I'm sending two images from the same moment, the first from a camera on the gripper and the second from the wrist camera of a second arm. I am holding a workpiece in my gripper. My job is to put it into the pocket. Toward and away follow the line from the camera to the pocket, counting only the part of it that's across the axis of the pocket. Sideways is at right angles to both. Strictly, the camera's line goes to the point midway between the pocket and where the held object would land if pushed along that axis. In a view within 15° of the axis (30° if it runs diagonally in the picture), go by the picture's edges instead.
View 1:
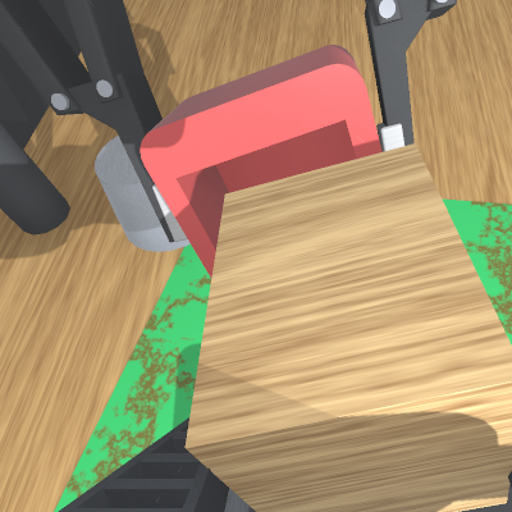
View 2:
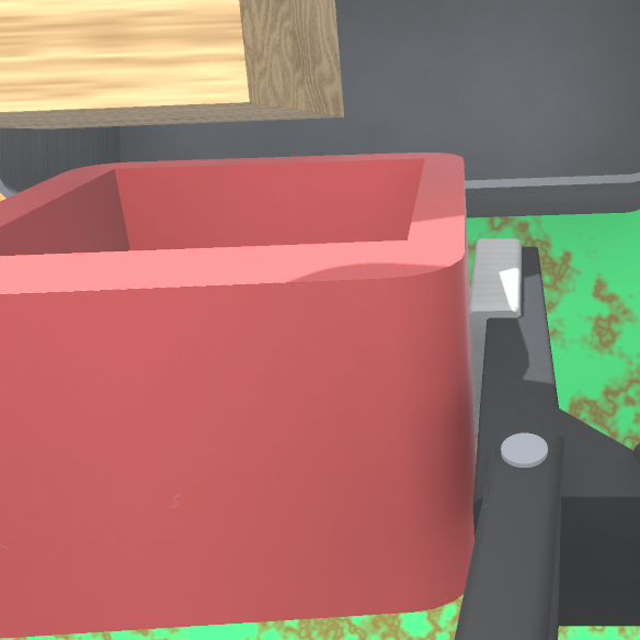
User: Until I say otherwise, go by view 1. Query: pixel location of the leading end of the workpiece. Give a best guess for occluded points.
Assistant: [340, 245]
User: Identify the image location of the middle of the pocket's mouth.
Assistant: [291, 229]
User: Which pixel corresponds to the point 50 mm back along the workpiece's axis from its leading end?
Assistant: [360, 377]
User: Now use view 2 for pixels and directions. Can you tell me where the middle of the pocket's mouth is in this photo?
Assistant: [233, 197]
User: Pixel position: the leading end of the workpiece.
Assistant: [126, 118]
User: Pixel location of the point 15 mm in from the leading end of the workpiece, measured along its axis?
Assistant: [112, 10]
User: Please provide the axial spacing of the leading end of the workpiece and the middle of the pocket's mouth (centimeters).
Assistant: 1.11 cm
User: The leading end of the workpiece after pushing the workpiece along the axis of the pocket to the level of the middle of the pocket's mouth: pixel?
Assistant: [140, 194]
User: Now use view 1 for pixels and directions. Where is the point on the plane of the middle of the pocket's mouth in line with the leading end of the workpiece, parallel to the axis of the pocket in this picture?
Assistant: [338, 228]
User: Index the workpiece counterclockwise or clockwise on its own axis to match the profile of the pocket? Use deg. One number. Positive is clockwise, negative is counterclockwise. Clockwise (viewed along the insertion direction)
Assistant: -4
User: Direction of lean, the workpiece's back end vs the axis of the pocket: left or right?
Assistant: right
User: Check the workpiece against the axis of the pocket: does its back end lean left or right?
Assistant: right
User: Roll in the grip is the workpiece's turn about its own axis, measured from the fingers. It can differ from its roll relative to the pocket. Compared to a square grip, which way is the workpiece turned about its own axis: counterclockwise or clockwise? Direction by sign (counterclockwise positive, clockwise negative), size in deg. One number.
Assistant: +13
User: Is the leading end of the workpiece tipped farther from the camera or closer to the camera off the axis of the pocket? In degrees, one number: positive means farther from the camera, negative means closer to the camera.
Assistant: -9
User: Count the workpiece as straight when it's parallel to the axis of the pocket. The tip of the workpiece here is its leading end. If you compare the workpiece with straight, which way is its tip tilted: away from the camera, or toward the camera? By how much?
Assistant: Toward the camera, 9 degrees
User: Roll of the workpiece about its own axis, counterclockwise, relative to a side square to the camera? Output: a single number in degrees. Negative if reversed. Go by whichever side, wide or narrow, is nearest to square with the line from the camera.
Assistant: +6
